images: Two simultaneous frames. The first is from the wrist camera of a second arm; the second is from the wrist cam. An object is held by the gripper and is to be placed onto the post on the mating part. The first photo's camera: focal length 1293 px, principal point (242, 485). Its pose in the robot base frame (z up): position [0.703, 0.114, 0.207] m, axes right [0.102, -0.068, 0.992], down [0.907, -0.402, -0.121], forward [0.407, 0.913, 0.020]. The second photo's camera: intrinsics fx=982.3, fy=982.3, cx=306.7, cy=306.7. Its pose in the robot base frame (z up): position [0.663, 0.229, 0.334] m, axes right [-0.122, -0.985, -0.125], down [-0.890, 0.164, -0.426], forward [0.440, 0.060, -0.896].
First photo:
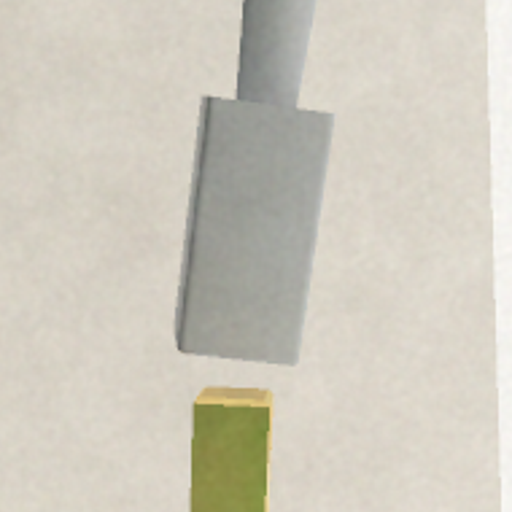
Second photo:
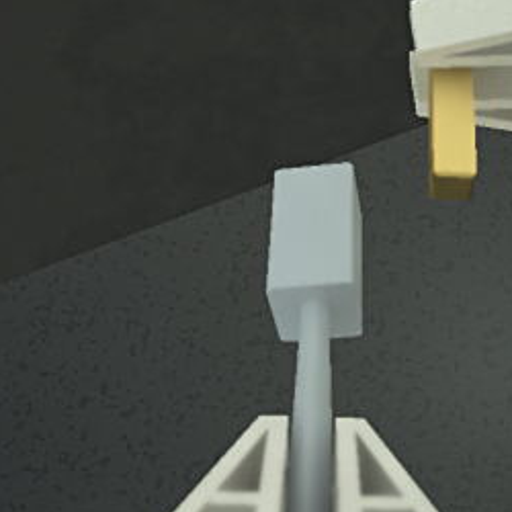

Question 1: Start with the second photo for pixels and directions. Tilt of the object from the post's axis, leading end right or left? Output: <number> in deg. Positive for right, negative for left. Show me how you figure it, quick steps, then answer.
Leading end at (318, 193)
50 mm back along its center line: (310, 493)
If it were straight, that would be at (294, 511)
The difference has a component of 17.6 px right
At about 8.41 px/mm, that's 17.6 / 8.41 = 2.1 mm
Its back end leans asin(2.1 / 50) = 2° that way, so its leading end points left
Answer: -2
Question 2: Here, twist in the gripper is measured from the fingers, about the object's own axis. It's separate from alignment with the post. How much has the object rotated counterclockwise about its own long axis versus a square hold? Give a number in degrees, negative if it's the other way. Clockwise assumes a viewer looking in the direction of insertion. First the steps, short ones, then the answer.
Across its leading end, its midline runs from (281, 196) to (357, 189)
Square in the fingers, that would run from (280, 192) to (357, 194)
So it's rolled about 10° counterclockwise
Answer: +10
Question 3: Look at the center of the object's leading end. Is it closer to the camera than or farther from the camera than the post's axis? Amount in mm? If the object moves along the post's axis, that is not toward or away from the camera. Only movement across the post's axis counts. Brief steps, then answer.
The second photo: leading end at (318, 193), post at (452, 188)
The first photo: leading end at (233, 348), post at (234, 392)
Let g be the gap along the axis, d the offset away from the second photo's camera, and s the offset to the right in the second photo
s ≈ -19.7 mm
In the second photo it looks 0.0 mm out along the axis: 0.76 g + 0.65 d + 0.06 s = 0.0
In the first photo it looks -0.3 mm across the axis (right is positive): -1.0 d - 0.02 s = -0.3
Solving: g = 1.0 mm, d = 0.7 mm
Answer: Farther, 0.7 mm
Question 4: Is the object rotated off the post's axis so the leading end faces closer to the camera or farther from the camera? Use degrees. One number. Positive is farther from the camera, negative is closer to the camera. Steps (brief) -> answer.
If it were straight, the object would be seen about 50° from end-on
It's seen about 44° from end-on
Its back end leans 50 - 44 = 6° closer to the camera, so its leading end points farther from the camera
Answer: +6
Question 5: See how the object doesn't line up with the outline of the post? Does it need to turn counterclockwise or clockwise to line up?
clockwise
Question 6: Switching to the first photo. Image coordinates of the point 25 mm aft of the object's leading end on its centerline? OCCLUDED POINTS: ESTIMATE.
(269, 80)
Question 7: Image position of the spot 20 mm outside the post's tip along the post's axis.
(243, 141)
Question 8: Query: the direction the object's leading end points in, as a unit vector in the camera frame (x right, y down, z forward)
[-0.13, 0.95, 0.28]
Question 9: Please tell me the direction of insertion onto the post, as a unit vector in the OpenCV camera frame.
[-0.04, 0.97, 0.24]
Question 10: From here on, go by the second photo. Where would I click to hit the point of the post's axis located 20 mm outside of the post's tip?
(454, 300)
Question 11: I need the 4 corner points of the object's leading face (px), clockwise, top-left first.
(274, 168), (352, 160), (361, 216), (287, 223)
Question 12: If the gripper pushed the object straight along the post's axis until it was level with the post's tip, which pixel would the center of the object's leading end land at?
(319, 188)
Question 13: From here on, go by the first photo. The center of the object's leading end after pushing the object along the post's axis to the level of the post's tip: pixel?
(233, 358)
